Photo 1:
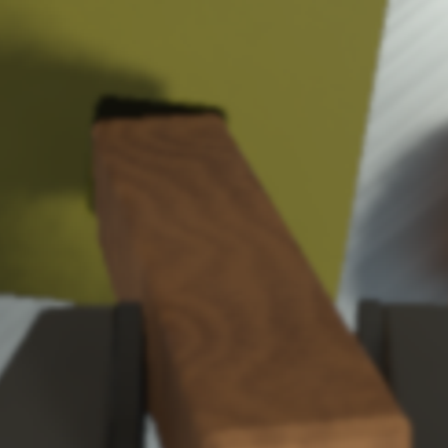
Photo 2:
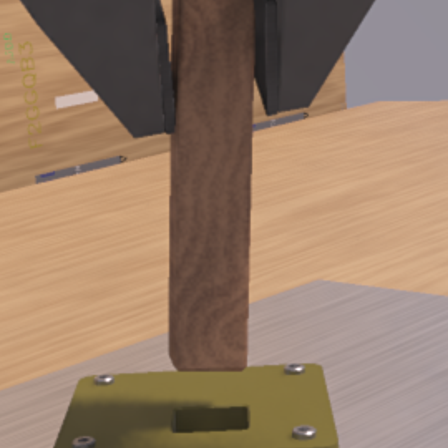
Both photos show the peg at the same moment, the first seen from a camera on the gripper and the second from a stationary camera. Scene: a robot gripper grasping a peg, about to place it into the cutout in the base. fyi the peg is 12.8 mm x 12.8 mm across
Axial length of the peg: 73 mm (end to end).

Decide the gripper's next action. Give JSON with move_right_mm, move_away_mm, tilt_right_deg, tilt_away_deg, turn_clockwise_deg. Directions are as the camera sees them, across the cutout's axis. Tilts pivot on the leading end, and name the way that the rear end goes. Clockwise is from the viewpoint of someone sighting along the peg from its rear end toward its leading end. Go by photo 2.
{"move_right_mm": 0.0, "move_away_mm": -1.8, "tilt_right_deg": -5, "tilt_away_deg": -4, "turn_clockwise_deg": 8}
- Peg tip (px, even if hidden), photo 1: (159, 178)
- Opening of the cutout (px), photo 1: (154, 162)
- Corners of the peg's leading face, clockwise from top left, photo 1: (100, 128), (213, 121), (216, 227), (105, 235)
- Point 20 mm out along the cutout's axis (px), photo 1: (161, 236)
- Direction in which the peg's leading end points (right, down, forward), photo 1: [-0.17, -0.32, 0.93]
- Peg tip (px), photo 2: (206, 364)
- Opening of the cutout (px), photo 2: (210, 418)
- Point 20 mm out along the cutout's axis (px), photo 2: (202, 310)
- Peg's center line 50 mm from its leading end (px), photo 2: (211, 78)
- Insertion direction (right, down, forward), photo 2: [0.10, 0.96, 0.26]
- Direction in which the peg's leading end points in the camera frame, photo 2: [0.01, 0.98, 0.20]
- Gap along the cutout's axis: 9.5 mm
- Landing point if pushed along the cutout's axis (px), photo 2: (210, 414)
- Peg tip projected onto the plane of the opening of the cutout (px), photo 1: (156, 145)
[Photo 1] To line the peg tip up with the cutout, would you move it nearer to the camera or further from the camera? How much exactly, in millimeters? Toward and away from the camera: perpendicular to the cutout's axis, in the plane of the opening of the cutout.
Further, 1.8 mm
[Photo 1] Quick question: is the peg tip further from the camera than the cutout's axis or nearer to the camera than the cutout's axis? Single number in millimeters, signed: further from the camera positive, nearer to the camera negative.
-1.8
